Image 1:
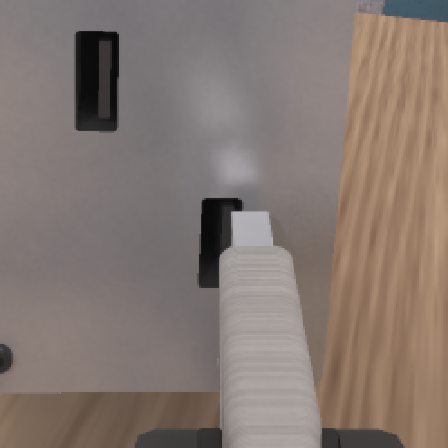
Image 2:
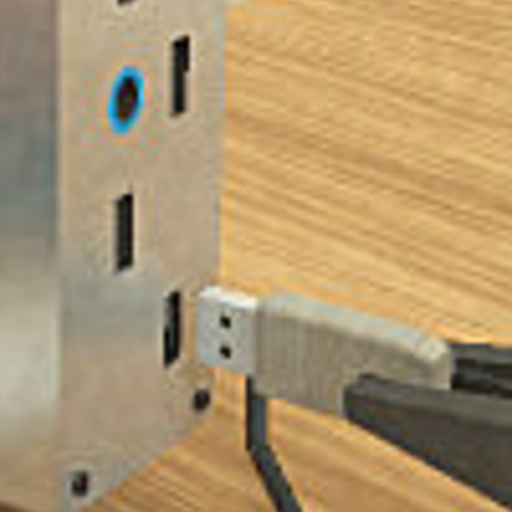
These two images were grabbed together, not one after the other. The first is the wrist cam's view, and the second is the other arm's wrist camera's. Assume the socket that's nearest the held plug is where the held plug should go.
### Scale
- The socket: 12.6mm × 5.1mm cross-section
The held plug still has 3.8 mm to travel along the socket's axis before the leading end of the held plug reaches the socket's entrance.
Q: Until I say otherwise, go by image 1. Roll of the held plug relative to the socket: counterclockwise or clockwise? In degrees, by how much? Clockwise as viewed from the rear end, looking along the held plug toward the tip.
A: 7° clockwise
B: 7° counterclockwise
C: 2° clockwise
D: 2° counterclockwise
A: D
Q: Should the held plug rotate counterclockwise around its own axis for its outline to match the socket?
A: no
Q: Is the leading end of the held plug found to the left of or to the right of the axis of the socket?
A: right
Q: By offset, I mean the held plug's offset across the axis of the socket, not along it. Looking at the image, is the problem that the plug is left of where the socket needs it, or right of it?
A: It's right of it.
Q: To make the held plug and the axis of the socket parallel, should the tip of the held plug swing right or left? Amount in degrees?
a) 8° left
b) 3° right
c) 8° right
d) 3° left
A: d
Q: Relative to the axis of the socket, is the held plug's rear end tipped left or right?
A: left
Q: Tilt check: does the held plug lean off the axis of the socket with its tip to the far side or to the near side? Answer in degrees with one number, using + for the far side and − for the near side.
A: 1
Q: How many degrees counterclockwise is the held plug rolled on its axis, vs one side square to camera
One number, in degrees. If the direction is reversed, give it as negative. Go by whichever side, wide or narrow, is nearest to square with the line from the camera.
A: -5
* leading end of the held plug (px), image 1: (249, 255)
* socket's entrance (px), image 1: (220, 243)
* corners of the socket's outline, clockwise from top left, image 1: (201, 197), (243, 198), (237, 288), (197, 288)
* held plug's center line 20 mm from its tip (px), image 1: (258, 356)
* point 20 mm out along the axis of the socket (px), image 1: (235, 339)
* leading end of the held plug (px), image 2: (203, 323)
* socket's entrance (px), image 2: (173, 327)
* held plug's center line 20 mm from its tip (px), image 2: (308, 353)
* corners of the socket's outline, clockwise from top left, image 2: (165, 296), (182, 287), (180, 358), (164, 368)
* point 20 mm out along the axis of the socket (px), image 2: (281, 355)
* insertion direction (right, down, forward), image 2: [-0.86, -0.20, 0.46]
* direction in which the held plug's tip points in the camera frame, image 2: [-0.83, -0.22, 0.51]
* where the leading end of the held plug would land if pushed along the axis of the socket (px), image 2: (183, 318)
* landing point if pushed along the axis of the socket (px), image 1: (245, 239)
